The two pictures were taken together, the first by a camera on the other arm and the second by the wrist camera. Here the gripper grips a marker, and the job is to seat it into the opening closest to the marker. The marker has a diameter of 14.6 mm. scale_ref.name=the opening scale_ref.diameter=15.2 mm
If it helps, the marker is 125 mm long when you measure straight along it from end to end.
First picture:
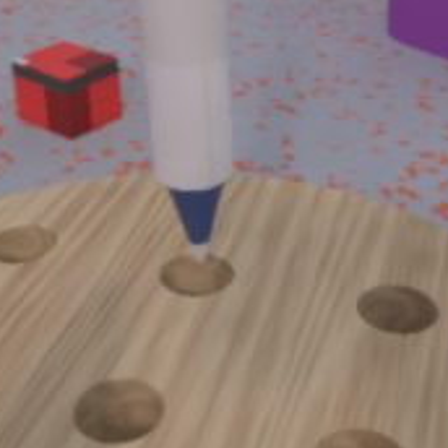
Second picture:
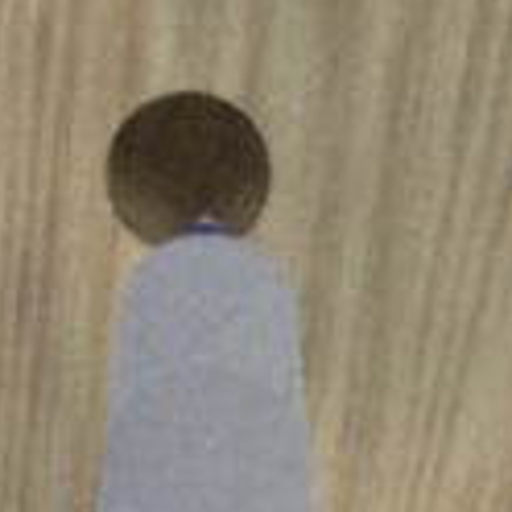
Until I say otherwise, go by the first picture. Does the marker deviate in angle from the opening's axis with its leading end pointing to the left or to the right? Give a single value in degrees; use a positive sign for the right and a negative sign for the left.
1
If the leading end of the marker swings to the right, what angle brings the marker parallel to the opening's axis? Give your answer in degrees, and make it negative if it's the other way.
-1
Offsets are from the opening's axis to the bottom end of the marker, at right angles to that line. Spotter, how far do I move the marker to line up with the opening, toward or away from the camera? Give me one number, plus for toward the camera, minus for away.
-3 mm
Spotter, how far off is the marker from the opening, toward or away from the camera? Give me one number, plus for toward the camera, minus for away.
+3 mm
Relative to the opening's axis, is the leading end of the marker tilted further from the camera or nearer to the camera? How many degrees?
Further, 3°
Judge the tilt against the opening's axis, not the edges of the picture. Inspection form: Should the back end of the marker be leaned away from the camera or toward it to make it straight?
The back end should be leaned 3° away from the camera.
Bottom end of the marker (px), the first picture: [200, 259]
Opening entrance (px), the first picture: [196, 273]
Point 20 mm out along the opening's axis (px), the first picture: [193, 188]
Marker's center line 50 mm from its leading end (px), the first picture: [184, 26]
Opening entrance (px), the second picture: [188, 175]
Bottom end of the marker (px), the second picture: [206, 224]
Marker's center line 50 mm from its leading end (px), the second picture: [206, 493]
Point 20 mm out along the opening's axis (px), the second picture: [189, 246]
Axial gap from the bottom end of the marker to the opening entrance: 5 mm
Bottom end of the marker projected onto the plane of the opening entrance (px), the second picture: [205, 205]
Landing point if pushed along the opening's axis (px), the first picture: [201, 282]
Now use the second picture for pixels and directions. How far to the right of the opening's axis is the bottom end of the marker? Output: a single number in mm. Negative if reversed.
1
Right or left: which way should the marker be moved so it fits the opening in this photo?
left
